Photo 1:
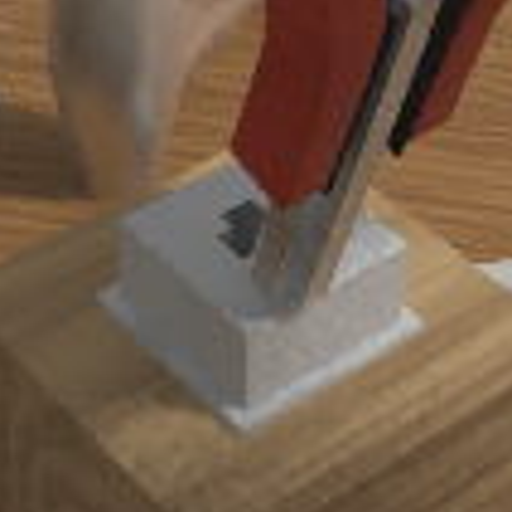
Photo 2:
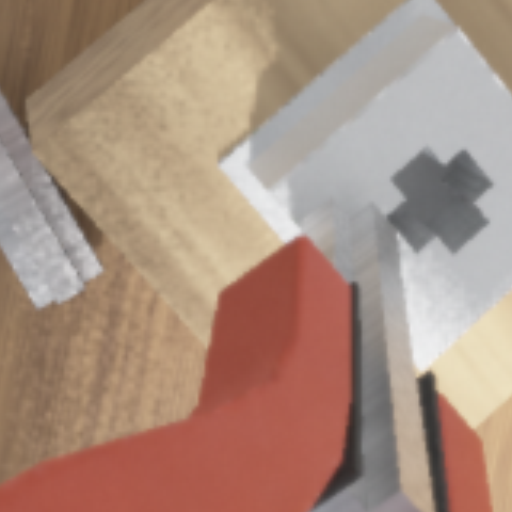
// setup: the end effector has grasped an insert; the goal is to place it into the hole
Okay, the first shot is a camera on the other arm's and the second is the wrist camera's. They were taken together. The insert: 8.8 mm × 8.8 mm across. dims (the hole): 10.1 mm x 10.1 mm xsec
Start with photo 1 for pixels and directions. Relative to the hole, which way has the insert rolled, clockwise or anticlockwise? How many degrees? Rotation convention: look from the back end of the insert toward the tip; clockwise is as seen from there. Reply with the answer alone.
0°
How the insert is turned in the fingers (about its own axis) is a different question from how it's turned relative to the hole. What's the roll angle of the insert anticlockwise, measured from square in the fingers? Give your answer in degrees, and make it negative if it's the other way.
0
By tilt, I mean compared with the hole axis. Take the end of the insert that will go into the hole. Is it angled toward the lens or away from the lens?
Away from the lens
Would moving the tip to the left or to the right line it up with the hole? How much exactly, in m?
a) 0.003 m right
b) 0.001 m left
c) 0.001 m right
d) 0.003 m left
d
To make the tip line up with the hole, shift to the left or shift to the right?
Left
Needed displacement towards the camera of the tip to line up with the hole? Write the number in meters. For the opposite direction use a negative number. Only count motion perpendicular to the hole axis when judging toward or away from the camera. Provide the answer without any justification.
-0.010
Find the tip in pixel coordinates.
[290, 271]
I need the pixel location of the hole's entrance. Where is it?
[262, 230]
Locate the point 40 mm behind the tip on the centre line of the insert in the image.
[378, 26]
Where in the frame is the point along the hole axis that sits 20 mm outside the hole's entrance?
[267, 90]
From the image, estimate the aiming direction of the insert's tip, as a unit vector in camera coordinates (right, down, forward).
[-0.18, 0.67, 0.72]
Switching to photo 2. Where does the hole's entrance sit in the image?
[440, 200]
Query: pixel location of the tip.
[346, 242]
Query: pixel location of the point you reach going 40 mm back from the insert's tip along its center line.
[359, 482]
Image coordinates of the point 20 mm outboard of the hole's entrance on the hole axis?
[509, 250]
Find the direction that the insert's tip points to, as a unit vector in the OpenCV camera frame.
[-0.03, -0.25, 0.97]
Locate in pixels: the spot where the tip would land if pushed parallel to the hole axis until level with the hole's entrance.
[340, 236]
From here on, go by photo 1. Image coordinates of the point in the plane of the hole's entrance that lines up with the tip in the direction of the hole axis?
[289, 289]
